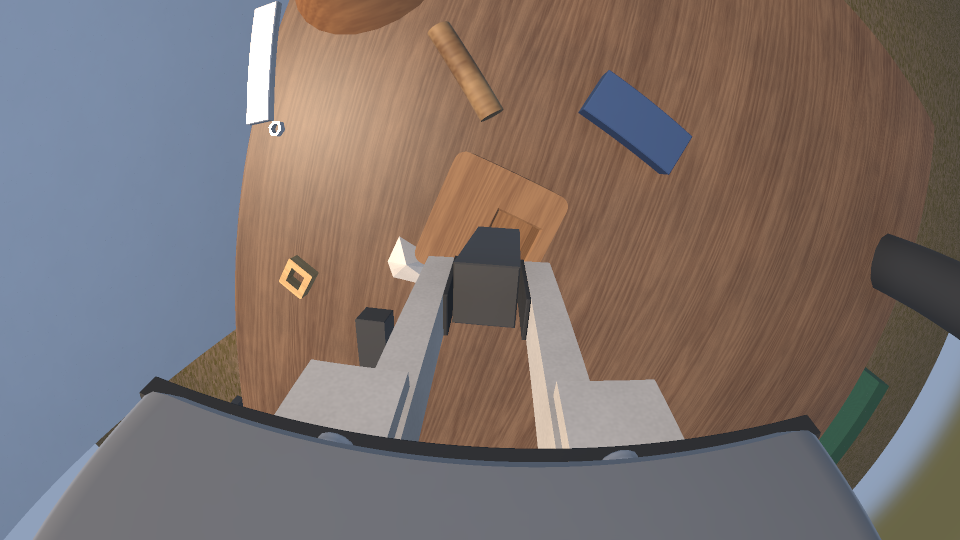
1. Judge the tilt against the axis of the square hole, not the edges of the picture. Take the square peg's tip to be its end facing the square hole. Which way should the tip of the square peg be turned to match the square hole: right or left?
Left
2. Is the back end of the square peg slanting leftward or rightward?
It slants leftward.
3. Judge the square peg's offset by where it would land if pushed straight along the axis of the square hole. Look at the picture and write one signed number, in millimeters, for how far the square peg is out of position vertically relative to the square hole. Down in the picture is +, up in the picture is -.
+2.4 mm
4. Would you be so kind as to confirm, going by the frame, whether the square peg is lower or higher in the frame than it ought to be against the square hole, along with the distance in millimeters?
Lower, 2.4 mm
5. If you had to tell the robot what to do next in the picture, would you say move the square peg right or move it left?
I'd say move it right.
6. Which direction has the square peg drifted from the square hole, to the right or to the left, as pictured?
It has drifted to the left.
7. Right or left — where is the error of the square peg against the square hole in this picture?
Left
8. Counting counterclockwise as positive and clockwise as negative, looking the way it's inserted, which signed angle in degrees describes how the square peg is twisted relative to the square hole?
21.9°
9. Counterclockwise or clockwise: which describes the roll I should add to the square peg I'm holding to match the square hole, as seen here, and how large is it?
Clockwise, 21.9°.
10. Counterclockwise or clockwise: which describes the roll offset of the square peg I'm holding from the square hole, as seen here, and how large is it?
Counterclockwise, 21.9°.
